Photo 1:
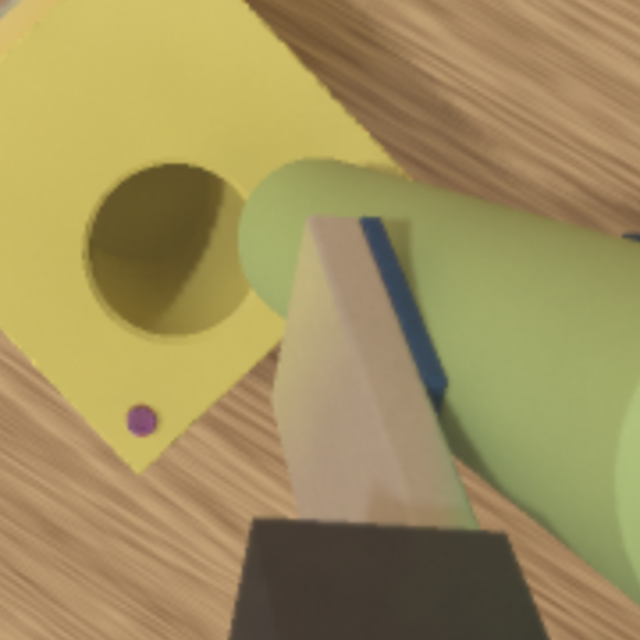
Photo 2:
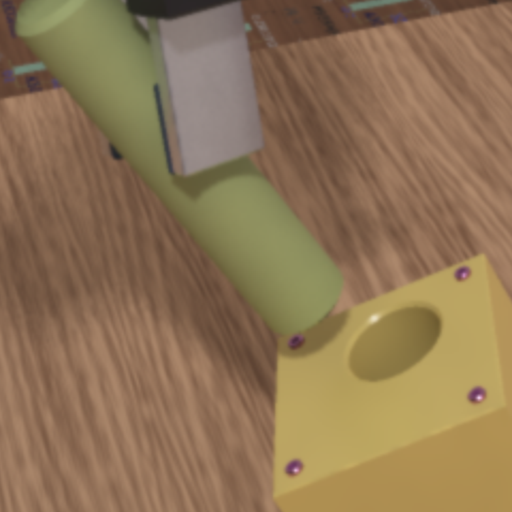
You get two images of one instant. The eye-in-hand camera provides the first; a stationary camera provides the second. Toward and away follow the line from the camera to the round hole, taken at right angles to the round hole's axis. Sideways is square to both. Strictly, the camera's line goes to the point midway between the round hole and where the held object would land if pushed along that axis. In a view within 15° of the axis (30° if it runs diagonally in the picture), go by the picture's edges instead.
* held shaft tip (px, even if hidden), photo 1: (316, 239)
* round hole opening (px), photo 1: (175, 251)
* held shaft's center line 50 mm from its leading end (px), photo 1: (474, 320)
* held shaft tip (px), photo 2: (308, 303)
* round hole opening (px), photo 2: (392, 340)
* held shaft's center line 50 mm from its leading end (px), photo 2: (183, 153)
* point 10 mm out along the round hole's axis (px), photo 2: (373, 309)
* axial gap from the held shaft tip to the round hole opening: 13.0 mm
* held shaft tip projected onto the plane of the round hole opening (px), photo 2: (334, 343)
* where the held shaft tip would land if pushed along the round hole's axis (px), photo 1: (291, 215)
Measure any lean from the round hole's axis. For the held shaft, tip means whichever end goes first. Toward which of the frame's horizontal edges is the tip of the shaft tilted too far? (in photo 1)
Toward the bottom edge
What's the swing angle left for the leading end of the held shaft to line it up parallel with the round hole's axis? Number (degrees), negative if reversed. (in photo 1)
-1
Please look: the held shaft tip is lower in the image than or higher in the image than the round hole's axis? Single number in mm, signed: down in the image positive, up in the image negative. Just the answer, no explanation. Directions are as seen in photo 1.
-4.7
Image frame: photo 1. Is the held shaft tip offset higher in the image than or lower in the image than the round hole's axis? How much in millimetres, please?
higher, 4.7 mm
